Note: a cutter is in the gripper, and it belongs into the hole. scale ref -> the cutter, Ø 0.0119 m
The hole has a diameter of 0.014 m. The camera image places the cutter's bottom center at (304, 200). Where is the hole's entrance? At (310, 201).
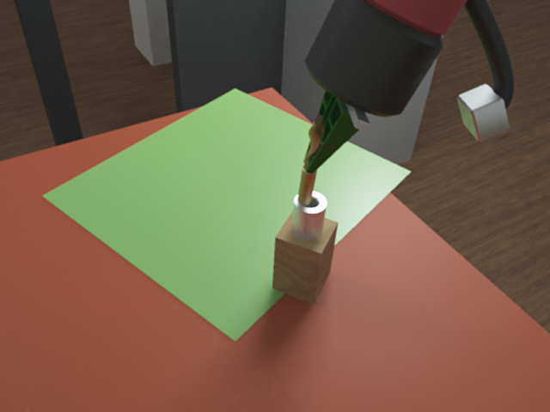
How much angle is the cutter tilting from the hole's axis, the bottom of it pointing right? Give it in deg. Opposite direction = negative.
-3
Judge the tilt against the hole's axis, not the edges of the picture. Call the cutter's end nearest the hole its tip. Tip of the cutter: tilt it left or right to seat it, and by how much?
Right by 3°
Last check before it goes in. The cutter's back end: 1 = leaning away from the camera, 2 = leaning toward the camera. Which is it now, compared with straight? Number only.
2
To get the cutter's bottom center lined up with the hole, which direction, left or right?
Right
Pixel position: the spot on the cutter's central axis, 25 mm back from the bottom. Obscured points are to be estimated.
(307, 181)
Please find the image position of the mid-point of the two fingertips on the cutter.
(307, 167)
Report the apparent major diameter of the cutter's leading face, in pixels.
11 px
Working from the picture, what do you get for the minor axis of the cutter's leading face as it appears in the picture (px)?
9 px
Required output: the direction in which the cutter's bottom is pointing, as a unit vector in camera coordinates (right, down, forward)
[-0.07, 0.63, 0.77]
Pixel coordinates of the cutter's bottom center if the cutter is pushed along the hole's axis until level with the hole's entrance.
(304, 201)
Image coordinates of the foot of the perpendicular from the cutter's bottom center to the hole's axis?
(310, 201)
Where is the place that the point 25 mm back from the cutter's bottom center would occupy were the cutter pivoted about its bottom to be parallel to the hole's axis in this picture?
(306, 177)
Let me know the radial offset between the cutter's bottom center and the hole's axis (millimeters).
5.5 mm
